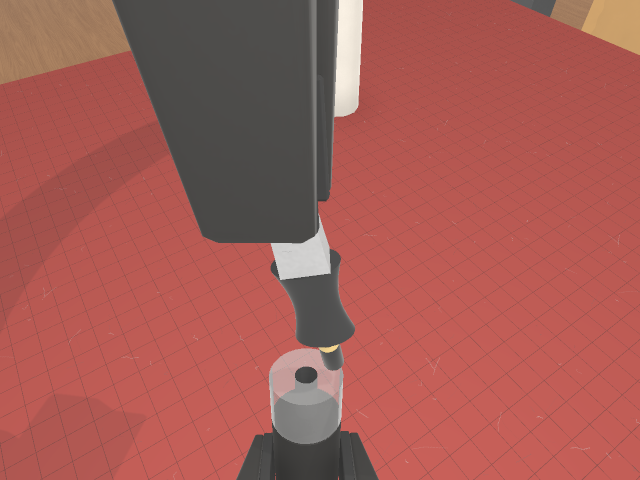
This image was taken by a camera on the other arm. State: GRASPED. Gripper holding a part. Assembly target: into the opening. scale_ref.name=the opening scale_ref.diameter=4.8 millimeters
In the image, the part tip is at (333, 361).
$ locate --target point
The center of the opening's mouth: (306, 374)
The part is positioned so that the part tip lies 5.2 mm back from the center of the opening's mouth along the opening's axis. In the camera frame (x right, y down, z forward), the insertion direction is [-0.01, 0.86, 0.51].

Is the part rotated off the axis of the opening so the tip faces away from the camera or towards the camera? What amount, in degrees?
Away, 15°
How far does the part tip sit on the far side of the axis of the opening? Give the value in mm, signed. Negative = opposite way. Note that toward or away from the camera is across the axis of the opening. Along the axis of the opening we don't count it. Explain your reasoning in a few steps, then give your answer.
Tip at (333, 361), opening at (306, 374)
Gap along the axis ≈ 5.2 mm
Pushed straight in, it lands at (333, 379)
Its miss has a component of 4.6 px towards the camera
Scale that way ≈ 3.62 px/mm
Offset = 4.6 / 3.62 = 1.3 mm
So: -1.3
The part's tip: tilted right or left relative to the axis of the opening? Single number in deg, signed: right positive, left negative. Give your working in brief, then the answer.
Tip at (333, 361)
30 mm back along its center line: (305, 265)
If it were straight, that would be at (338, 234)
The difference has a component of 32.0 px left
At about 6.05 px/mm, that's 32.0 / 6.05 = 5.3 mm
Its tail end leans asin(5.3 / 30) = 10° that way, so its tip points right
So: 10
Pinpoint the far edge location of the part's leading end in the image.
(333, 352)
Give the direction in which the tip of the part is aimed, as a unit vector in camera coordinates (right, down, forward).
[0.17, 0.70, 0.70]
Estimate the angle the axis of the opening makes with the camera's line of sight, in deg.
43°
